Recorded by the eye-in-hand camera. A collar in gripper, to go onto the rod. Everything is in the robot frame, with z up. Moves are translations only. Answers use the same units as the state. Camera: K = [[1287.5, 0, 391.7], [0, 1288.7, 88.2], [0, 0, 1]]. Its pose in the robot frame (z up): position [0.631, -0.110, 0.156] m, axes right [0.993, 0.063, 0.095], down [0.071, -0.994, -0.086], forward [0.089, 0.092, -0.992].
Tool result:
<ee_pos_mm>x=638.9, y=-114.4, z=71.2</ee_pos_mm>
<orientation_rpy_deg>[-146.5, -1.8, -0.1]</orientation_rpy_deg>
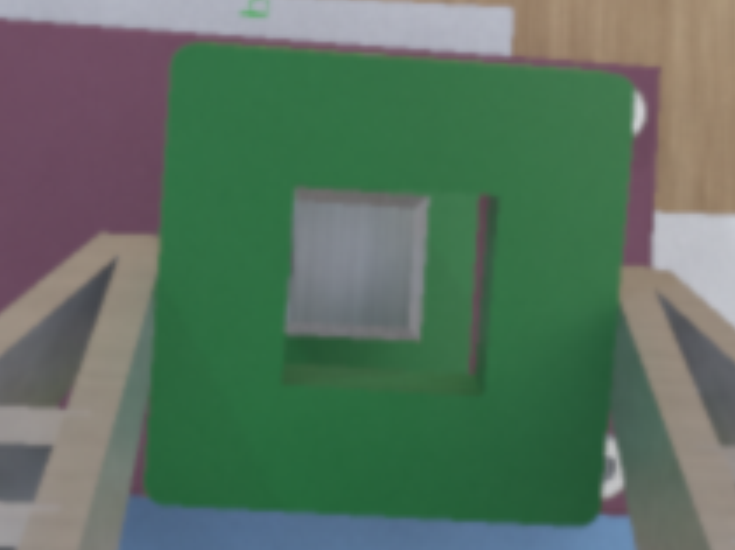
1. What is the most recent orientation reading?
[-146.5, -1.8, -0.1]
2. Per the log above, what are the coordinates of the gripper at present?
x=638.9, y=-114.4, z=71.2
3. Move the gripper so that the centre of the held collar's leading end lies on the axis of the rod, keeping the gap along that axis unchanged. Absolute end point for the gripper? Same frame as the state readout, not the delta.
x=638.3, y=-114.9, z=71.2
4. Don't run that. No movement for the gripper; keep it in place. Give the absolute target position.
x=638.9, y=-114.4, z=71.2
